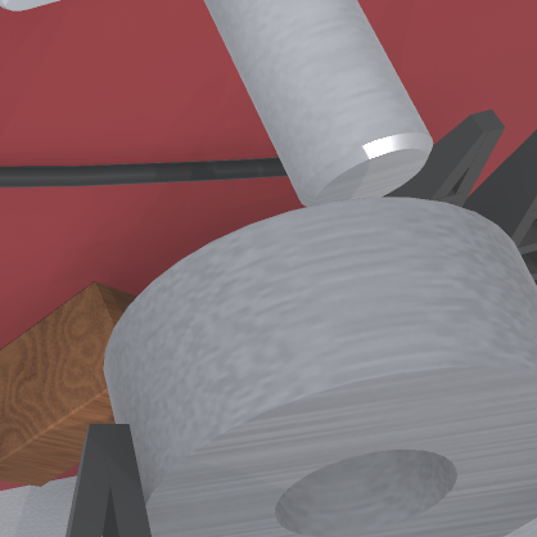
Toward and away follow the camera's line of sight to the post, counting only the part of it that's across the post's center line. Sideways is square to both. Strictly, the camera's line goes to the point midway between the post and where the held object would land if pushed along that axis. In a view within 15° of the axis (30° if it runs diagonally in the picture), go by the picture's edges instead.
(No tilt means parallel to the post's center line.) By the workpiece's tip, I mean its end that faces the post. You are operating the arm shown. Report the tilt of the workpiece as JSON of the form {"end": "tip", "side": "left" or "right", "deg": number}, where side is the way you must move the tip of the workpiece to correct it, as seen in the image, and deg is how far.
{"end": "tip", "side": "left", "deg": 3}
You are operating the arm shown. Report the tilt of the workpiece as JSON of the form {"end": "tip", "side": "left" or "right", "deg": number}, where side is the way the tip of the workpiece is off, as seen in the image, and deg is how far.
{"end": "tip", "side": "right", "deg": 3}
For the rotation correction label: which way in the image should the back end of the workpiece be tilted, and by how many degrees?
Right, 3°
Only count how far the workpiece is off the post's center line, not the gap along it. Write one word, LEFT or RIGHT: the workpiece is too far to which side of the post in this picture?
LEFT
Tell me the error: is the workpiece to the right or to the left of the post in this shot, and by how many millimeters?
To the left, 14.5 millimeters
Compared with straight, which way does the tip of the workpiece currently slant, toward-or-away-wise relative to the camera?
Away from the camera
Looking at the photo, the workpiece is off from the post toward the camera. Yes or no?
Yes
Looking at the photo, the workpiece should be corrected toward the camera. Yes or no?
No
